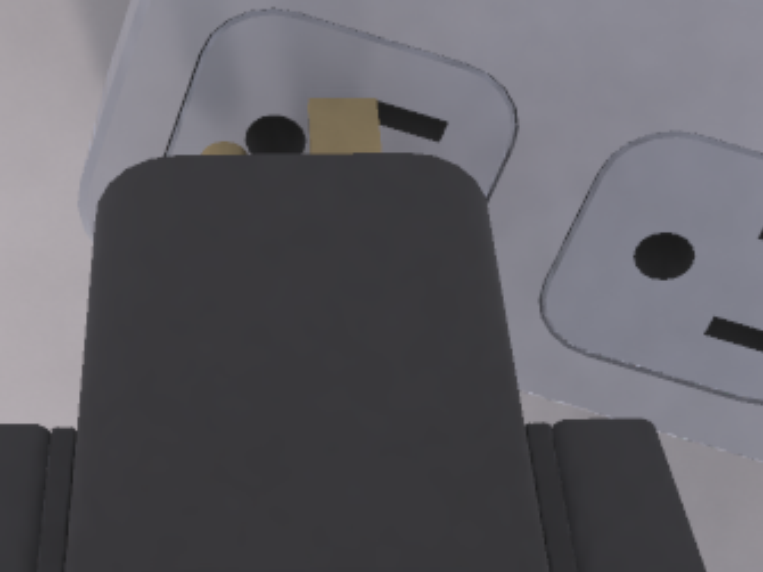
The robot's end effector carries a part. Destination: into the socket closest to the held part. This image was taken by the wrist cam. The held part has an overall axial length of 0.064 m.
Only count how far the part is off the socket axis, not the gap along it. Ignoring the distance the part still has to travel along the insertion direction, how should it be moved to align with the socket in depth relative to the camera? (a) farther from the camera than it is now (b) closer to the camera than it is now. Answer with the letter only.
a
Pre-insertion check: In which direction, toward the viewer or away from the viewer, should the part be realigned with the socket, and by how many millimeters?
Away from the viewer, 1.0 mm
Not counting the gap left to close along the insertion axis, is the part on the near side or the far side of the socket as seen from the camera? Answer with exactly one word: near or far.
near
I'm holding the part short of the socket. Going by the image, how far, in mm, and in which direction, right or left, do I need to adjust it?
4.5 mm, right
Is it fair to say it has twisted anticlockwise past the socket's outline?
Yes
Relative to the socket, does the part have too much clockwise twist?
No.
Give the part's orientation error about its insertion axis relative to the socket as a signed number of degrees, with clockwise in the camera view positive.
-18°
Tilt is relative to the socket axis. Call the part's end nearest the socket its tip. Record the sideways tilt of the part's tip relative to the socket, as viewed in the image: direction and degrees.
Left, 5°
